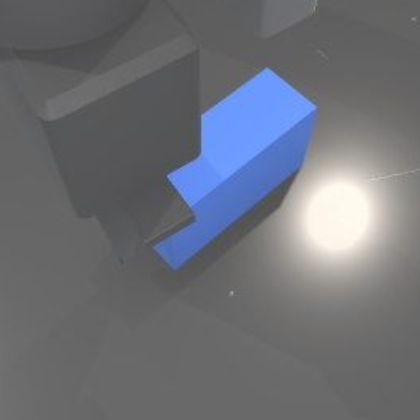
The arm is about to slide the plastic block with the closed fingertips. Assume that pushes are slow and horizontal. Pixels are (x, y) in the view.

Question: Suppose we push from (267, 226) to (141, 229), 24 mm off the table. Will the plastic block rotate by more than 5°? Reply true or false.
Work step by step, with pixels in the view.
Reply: In the view, it goes mostly left.
The center of mass is at (221, 168). Projected to the push's height, it's at (220, 172).
The push's line passes below the center of mass.
Pushing left, below the center of mass, turns it clockwise.
Answer: true
